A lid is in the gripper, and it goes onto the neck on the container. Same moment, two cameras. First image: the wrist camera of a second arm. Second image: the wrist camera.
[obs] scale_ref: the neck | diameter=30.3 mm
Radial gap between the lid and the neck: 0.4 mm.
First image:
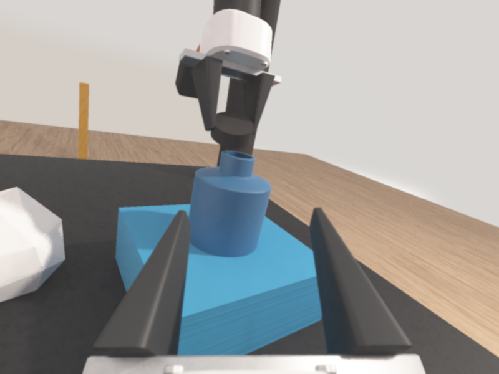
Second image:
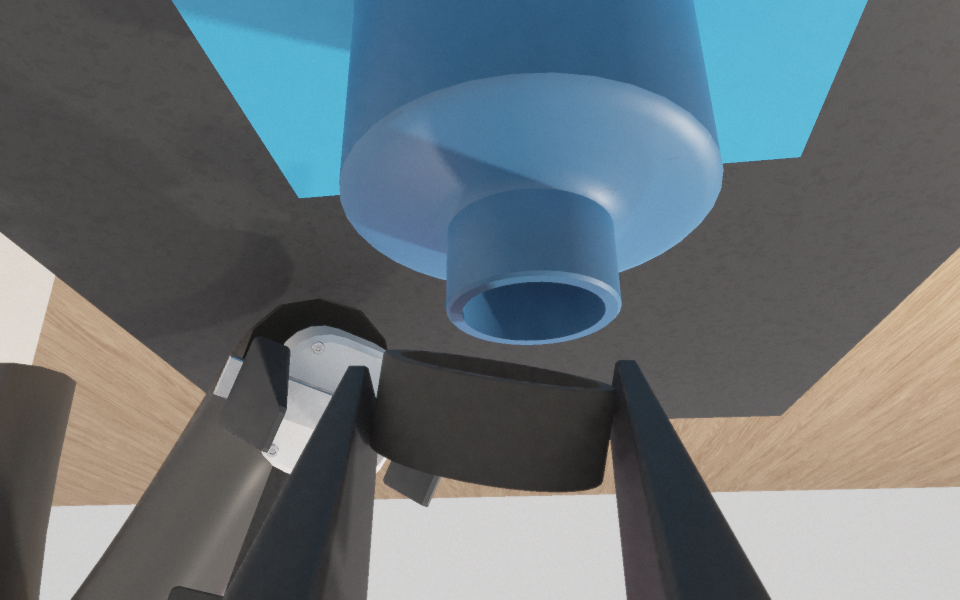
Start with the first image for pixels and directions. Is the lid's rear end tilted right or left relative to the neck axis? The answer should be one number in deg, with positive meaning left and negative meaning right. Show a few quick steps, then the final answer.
Leading end at (230, 136)
10 mm back along its center line: (232, 126)
If it were straight, that would be at (232, 124)
The difference has a component of 0.3 px right
At about 1.16 px/mm, that's 0.3 / 1.16 = 0.3 mm
Its rear end leans asin(0.3 / 10) = 2° that way, so its leading end points left
So: -2
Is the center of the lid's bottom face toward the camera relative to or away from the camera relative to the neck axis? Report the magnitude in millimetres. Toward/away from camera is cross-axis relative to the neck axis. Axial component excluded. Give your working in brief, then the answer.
The first image: leading end at (230, 136), neck at (238, 154)
The second image: leading end at (500, 368), neck at (533, 313)
Let g be the gap along the axis, d the offset away from the first image's camera, and s the offset to the right in the first image
s ≈ -10.1 mm
In the first image it looks 14.6 mm out along the axis: 0.98 g + 0.18 d = 14.6
In the second image it looks 8.2 mm out along the axis: 0.91 g - 0.35 d + 0.21 s = 8.2
Solving: g = 13.7 mm, d = 6.3 mm
So: 6.3 mm away
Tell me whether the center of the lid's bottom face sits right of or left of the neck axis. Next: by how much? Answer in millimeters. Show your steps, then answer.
Leading end at (230, 136), neck at (238, 154)
Gap along the axis ≈ 13.7 mm
Pushed straight on, it lands at (227, 151)
Its miss has a component of 11.4 px left
Scale that way ≈ 1.13 px/mm
Offset = 11.4 / 1.13 = 10.1 mm
So: 10.1 mm left
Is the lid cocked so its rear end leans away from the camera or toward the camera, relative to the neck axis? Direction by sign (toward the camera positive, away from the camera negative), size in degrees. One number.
26
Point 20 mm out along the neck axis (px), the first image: (243, 132)
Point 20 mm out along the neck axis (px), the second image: (538, 426)
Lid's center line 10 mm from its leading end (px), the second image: (489, 433)
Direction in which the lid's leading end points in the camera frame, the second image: [0.16, -0.99, 0.01]
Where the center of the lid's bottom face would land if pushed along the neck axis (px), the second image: (498, 288)
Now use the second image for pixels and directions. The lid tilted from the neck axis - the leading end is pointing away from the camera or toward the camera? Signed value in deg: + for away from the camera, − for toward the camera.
-24
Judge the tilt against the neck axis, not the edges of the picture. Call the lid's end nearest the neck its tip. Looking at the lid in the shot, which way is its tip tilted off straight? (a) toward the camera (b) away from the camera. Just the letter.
a
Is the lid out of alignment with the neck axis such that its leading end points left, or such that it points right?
Right
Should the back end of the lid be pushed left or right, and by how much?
Right, 11°
